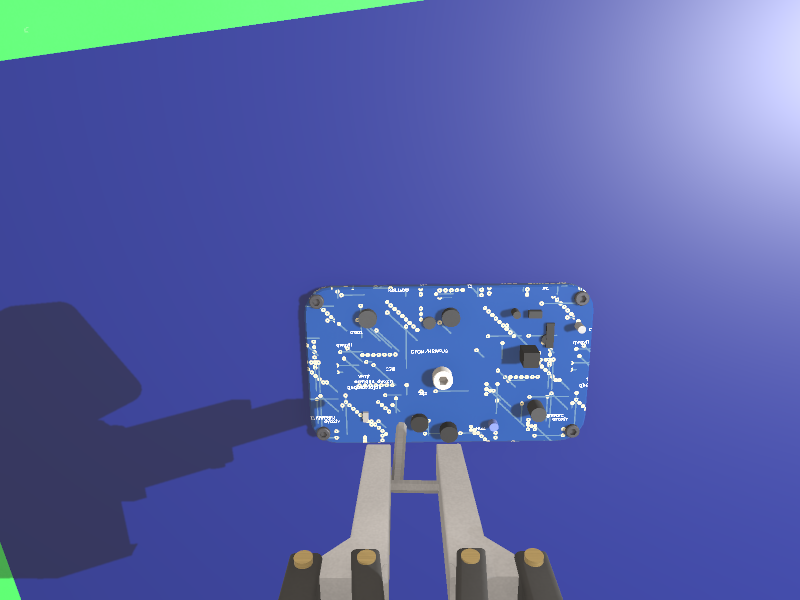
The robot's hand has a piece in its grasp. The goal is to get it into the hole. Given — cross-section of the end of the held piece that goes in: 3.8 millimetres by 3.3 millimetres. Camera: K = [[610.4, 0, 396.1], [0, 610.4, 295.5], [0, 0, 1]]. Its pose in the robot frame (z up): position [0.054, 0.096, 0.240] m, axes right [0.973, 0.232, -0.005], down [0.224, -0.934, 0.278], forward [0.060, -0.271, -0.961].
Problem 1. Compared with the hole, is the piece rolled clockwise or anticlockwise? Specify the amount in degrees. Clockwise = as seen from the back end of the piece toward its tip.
Hard to tell from this view: probably between 8° clockwise and 20° anticlockwise. A closer look or another angle would help.
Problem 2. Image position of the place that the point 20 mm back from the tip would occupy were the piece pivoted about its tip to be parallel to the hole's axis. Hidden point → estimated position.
x=401, y=455
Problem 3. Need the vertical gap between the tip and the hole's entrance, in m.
0.031
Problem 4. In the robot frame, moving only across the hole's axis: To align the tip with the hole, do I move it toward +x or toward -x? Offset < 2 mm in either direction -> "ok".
+x
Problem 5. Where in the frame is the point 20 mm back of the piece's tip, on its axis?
x=399, y=456
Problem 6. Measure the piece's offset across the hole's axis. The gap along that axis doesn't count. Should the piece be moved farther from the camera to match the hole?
No
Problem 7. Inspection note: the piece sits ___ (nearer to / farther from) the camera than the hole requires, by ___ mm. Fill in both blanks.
Farther from, 2 mm
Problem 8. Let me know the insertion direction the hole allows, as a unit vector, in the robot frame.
[0.00, 0.00, -1.00]
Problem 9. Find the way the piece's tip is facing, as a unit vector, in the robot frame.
[0.04, 0.04, -1.00]
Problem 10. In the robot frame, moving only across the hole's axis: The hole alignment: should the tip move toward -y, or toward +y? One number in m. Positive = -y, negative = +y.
-0.008
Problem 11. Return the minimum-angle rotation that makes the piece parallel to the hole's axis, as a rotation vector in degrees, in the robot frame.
[-2, 2, 0]
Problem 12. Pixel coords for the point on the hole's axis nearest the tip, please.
x=448, y=416
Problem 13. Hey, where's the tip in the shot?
x=401, y=425
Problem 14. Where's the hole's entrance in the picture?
x=442, y=381
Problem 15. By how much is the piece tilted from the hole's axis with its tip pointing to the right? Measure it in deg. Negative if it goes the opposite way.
3
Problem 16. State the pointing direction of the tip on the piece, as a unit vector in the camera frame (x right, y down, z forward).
[0.05, -0.30, 0.95]
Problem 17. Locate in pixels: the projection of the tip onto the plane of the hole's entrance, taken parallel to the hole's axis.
x=401, y=389
